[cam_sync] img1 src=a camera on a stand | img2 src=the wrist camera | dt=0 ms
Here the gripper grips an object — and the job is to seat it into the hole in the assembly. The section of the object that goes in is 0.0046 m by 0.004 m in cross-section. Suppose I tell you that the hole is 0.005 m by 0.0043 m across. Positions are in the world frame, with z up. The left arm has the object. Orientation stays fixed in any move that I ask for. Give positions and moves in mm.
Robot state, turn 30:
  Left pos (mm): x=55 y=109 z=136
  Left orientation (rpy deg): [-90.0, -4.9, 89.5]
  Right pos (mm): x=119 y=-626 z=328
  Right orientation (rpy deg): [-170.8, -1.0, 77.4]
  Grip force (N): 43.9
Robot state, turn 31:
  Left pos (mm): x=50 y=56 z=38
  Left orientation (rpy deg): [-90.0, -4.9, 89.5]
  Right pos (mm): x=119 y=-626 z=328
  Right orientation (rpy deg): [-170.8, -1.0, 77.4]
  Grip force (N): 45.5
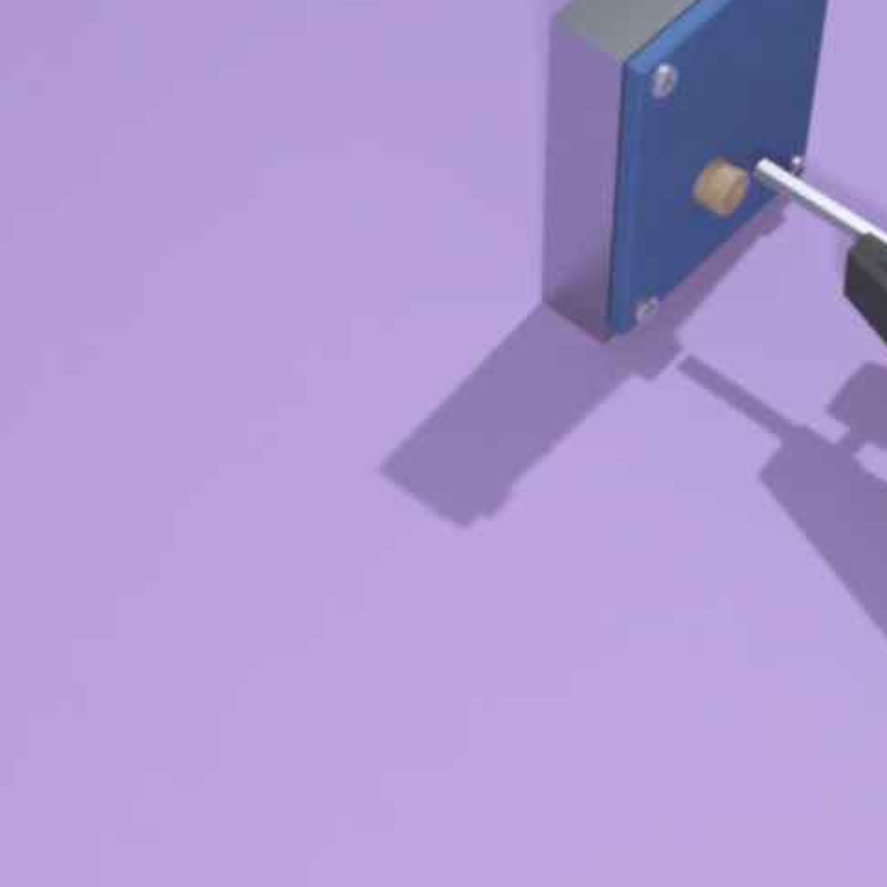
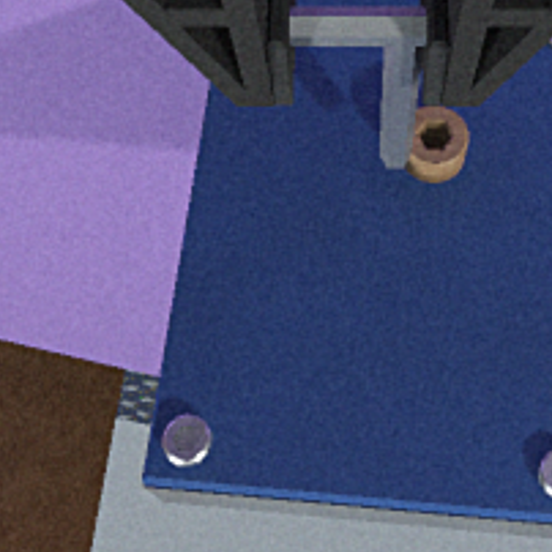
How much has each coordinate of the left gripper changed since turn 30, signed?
x=-5 y=-53 z=-98
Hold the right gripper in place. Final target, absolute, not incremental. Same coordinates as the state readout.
x=119 y=-626 z=328
